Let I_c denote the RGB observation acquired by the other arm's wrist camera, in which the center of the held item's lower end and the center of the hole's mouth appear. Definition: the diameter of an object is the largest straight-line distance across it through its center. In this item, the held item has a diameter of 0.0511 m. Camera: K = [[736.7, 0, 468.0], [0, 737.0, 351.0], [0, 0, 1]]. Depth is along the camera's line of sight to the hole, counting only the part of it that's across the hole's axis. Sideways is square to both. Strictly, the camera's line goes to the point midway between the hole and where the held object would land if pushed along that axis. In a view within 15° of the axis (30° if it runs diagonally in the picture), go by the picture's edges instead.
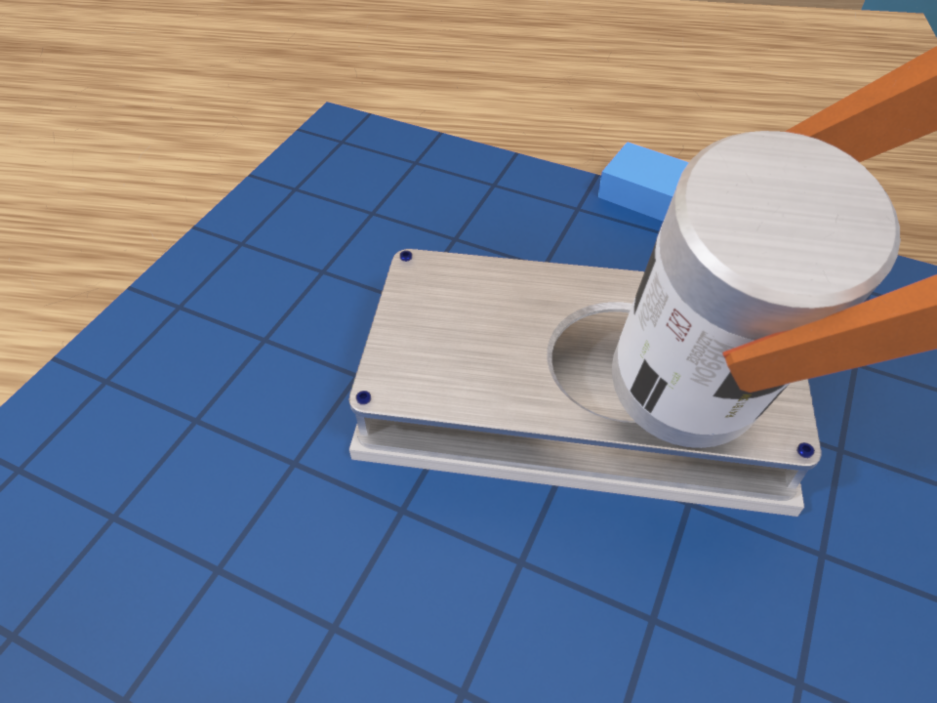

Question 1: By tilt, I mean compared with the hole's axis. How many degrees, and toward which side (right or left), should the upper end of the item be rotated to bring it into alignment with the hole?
5° to the left
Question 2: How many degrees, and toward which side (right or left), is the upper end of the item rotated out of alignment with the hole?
5° to the right
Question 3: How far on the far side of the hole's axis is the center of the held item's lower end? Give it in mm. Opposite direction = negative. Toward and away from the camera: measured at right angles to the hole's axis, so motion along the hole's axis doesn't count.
-11.4
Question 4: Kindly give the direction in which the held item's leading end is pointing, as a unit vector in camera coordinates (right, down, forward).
[0.00, 0.46, 0.89]
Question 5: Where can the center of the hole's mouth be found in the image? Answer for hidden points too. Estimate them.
(624, 358)
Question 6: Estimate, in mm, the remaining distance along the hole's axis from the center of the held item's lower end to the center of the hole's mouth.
12.1 mm
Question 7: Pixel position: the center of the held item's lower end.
(686, 378)
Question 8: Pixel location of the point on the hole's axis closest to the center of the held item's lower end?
(629, 336)
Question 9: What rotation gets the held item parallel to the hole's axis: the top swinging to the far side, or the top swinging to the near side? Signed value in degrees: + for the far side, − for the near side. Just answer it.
+11
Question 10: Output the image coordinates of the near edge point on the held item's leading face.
(668, 439)
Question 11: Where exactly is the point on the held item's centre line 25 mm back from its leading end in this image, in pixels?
(707, 343)
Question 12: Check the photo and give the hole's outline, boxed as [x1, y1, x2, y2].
[552, 305, 697, 417]
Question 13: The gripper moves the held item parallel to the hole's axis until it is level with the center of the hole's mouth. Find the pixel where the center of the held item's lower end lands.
(678, 399)
